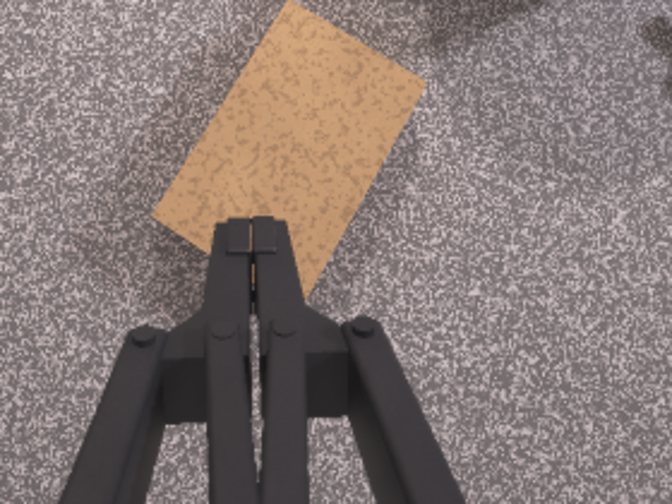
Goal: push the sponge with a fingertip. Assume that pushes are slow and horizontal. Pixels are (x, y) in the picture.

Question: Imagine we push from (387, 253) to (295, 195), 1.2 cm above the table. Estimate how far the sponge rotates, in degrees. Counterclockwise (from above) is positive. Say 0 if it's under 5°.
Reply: -19
